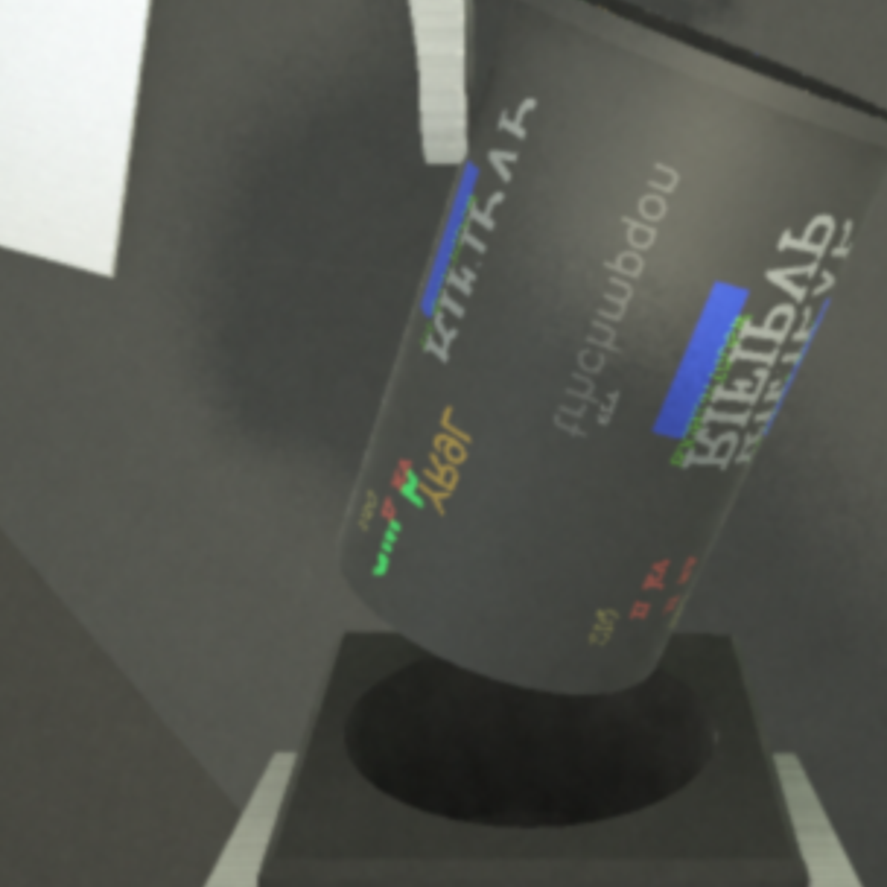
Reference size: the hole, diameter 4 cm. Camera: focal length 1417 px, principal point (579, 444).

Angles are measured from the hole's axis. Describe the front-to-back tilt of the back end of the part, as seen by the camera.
Leaning toward the camera
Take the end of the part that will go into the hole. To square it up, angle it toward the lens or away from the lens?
Toward the lens
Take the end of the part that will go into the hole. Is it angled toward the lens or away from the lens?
Away from the lens
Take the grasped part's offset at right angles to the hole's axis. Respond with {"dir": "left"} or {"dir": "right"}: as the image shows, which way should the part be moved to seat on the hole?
{"dir": "right"}
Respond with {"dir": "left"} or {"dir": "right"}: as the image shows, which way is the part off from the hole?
{"dir": "left"}
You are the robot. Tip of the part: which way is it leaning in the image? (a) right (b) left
b
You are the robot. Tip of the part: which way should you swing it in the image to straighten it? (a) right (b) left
a
